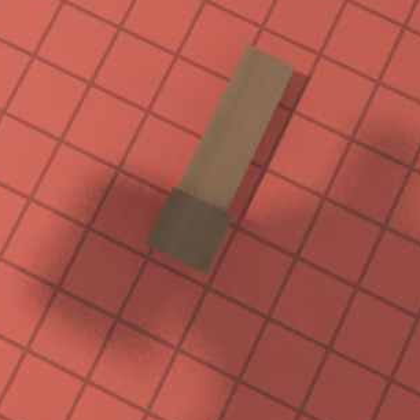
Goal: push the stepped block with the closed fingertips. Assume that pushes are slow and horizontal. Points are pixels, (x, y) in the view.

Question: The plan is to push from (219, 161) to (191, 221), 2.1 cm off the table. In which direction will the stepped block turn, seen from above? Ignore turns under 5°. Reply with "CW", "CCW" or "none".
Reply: none
